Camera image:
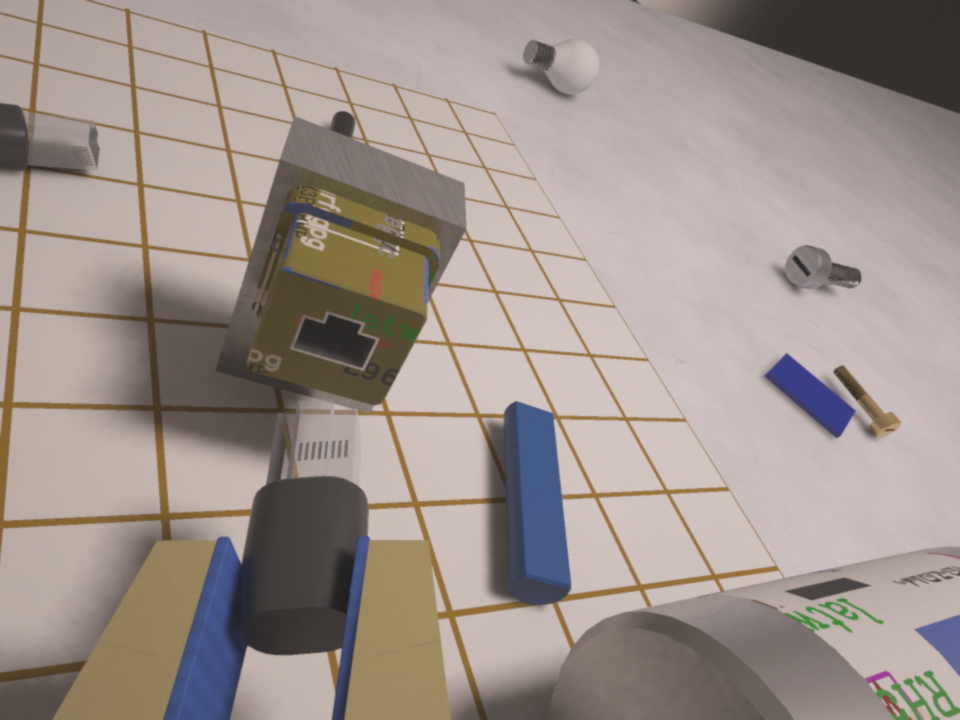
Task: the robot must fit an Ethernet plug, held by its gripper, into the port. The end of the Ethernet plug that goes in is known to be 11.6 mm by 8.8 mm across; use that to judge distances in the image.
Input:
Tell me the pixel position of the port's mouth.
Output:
(334, 343)
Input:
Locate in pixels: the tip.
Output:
(321, 424)
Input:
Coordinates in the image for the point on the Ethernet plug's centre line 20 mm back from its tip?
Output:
(309, 534)
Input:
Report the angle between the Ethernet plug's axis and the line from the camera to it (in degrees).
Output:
47 degrees
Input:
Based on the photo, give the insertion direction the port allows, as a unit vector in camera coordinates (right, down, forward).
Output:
[-0.04, -0.68, 0.73]
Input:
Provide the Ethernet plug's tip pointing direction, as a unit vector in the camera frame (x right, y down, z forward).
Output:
[-0.08, -0.66, 0.75]
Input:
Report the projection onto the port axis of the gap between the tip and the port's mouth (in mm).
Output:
18 mm
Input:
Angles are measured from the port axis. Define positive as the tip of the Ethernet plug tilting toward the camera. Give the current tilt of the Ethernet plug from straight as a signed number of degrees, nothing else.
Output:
-2
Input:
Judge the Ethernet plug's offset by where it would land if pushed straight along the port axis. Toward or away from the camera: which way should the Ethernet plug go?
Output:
Toward the camera
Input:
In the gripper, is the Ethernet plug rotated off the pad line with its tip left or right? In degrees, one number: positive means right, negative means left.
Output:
-5
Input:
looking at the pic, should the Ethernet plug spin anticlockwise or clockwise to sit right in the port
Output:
clockwise
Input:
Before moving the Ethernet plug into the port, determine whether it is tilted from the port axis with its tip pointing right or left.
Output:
left
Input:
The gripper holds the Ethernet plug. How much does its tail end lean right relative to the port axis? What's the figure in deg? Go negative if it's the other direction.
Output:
2
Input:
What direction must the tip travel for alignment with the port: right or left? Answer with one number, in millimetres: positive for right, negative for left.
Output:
0
